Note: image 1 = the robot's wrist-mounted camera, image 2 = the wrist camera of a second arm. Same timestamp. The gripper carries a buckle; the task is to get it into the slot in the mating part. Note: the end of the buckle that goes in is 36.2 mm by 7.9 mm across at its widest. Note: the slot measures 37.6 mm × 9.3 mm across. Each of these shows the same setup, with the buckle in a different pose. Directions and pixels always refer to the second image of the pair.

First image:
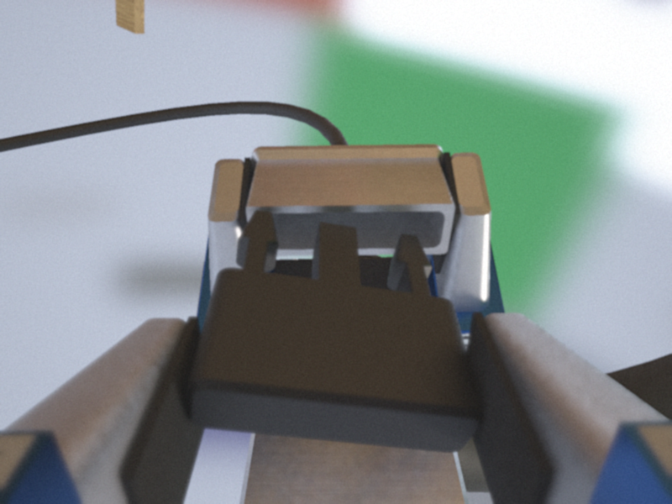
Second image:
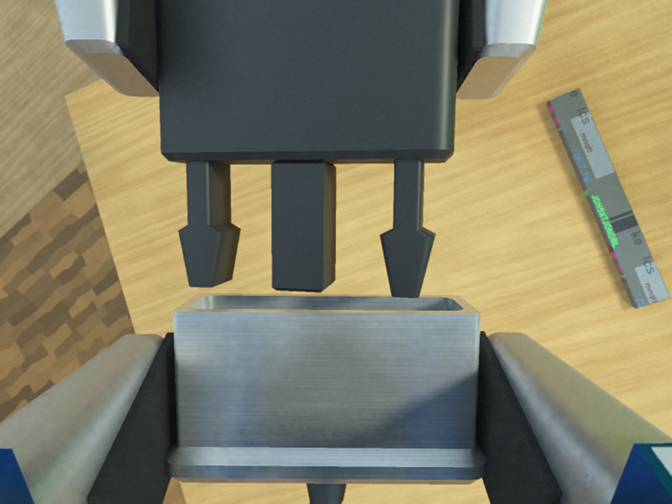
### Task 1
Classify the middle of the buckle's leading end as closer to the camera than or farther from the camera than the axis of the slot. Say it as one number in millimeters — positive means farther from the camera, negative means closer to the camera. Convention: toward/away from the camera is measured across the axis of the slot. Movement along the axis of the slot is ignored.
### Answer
0.0
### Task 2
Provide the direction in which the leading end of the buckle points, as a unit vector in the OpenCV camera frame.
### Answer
[-0.01, 0.99, 0.11]

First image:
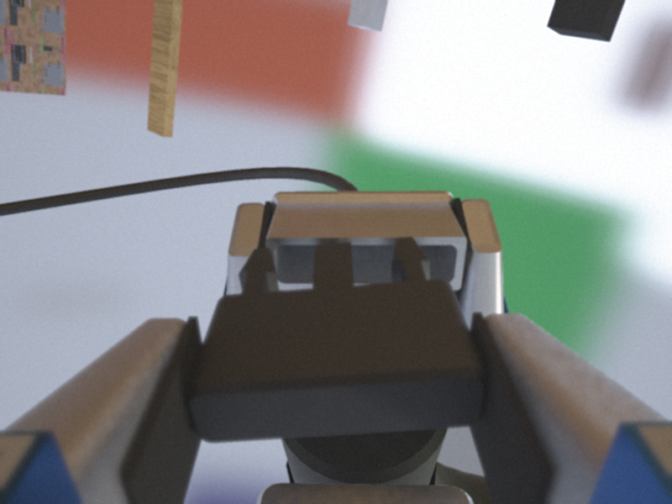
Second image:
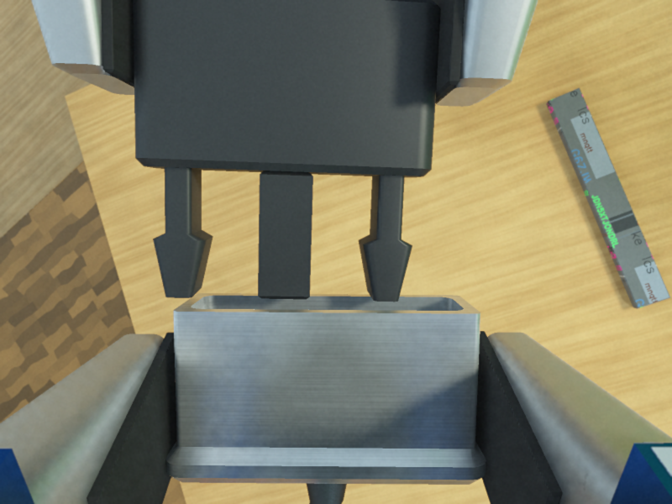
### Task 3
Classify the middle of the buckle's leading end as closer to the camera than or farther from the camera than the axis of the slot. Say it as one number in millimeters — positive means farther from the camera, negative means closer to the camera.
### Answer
2.1
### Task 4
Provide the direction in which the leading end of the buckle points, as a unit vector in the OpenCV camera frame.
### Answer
[-0.03, 0.99, 0.12]

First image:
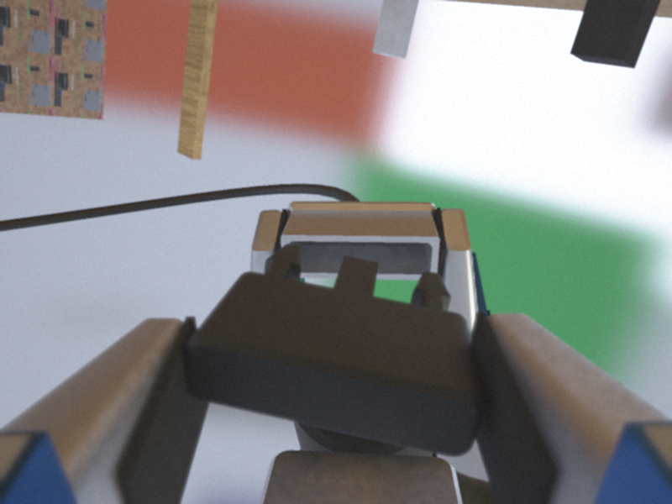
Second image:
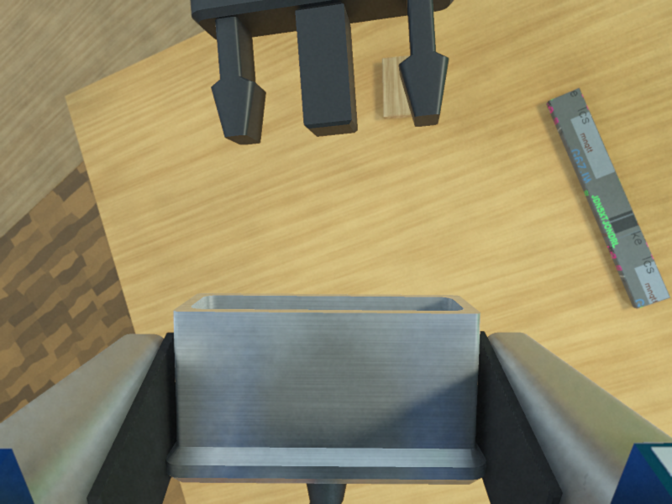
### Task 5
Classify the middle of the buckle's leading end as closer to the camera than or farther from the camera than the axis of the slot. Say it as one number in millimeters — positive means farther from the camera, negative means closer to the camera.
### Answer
8.4
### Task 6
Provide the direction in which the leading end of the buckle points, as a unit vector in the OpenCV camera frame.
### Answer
[0.07, 1.00, 0.04]

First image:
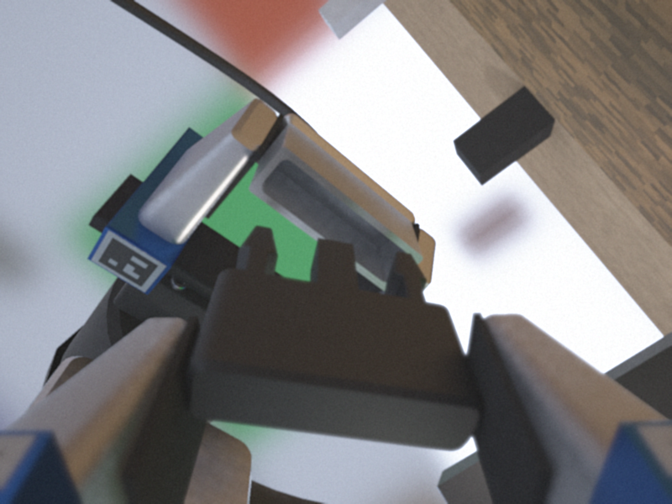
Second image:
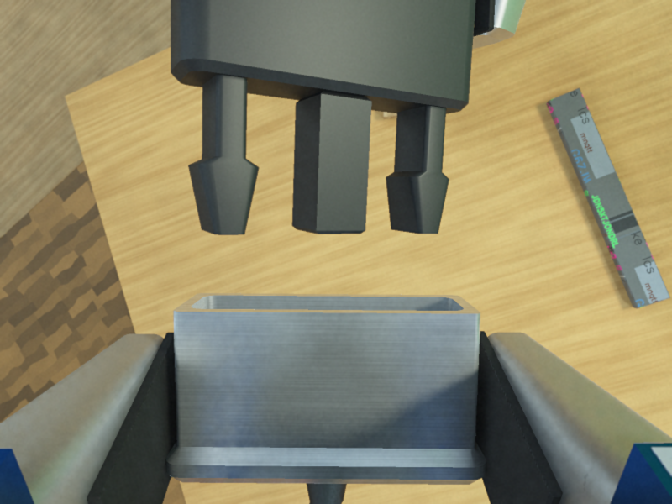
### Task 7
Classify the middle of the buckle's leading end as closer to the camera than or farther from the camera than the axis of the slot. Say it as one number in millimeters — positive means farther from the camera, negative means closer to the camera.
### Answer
-2.7
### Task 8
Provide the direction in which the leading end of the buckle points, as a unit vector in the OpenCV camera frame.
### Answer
[-0.04, 0.99, 0.12]
